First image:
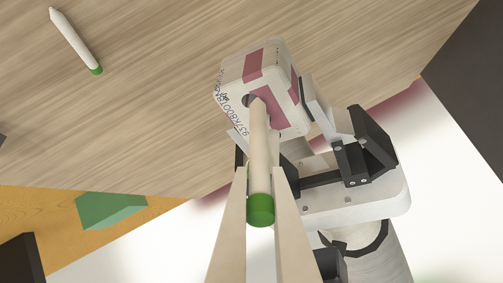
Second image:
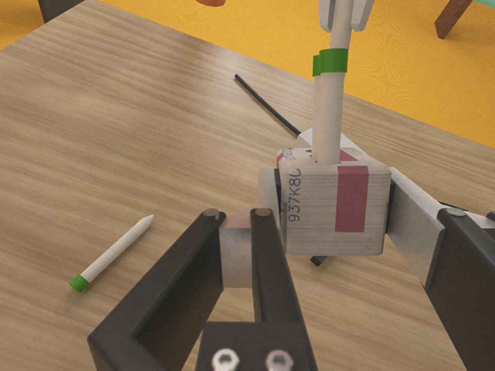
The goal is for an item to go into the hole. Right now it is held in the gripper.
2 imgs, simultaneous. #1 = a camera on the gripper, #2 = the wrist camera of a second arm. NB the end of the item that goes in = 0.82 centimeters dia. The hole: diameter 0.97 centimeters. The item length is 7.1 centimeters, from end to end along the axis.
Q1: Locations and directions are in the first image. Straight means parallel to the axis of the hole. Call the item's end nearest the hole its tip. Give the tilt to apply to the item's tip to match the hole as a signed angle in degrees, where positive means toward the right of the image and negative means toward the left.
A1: +4°
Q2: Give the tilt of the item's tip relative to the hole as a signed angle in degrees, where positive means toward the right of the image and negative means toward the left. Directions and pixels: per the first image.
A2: -4°
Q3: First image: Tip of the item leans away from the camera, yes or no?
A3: Yes
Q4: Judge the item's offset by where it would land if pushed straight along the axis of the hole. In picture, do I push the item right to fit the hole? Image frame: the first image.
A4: No
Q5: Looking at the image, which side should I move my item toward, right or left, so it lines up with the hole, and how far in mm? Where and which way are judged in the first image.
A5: Left, 3.2 mm
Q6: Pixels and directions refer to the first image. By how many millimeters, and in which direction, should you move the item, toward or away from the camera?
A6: 2.6 mm away from the camera
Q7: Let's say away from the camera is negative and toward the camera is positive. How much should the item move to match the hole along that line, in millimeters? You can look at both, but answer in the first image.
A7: -2.6 mm
